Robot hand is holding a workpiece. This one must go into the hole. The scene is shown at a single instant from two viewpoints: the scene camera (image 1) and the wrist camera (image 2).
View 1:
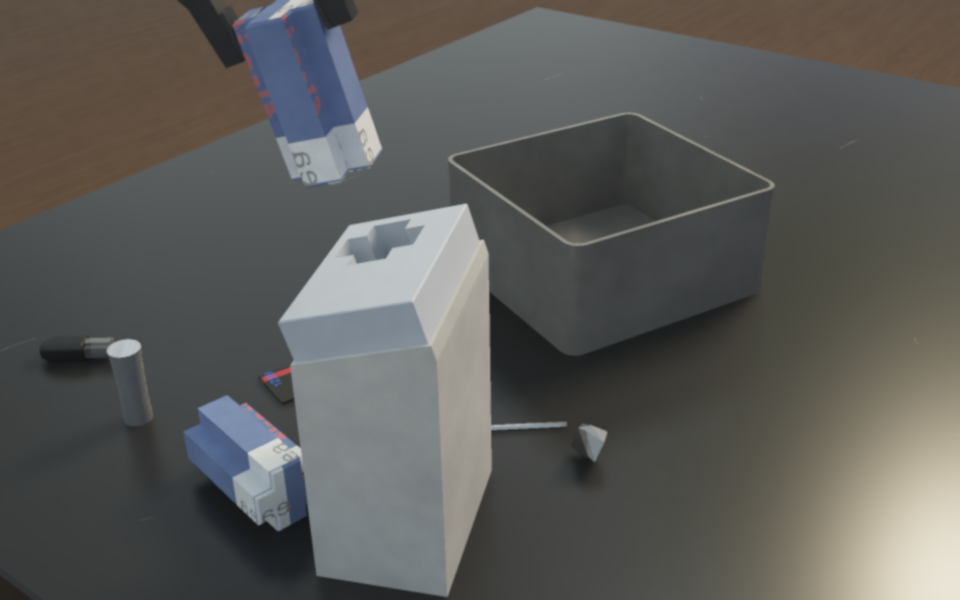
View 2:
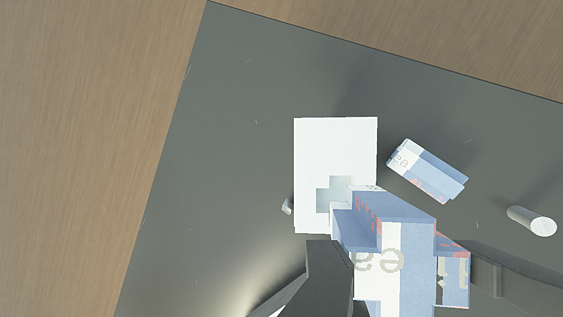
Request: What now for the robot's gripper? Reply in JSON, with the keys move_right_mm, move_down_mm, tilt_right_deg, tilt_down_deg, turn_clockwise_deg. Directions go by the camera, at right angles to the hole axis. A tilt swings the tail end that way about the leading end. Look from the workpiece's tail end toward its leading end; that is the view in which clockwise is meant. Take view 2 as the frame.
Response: {"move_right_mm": -5.8, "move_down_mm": 0.5, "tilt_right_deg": 2, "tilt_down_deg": 2, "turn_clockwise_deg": 0}
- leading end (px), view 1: [338, 167]
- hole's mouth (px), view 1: [379, 241]
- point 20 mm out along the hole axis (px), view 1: [364, 200]
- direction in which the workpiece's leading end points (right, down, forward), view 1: [0.27, 0.84, 0.47]
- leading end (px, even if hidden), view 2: [361, 215]
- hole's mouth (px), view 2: [341, 201]
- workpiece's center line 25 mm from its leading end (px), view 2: [371, 229]
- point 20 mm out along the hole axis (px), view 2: [346, 208]
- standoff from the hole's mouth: 37.2 mm
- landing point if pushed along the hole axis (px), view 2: [349, 200]
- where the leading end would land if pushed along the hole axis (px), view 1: [367, 244]
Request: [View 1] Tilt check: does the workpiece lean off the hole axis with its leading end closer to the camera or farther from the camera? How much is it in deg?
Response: 2° farther
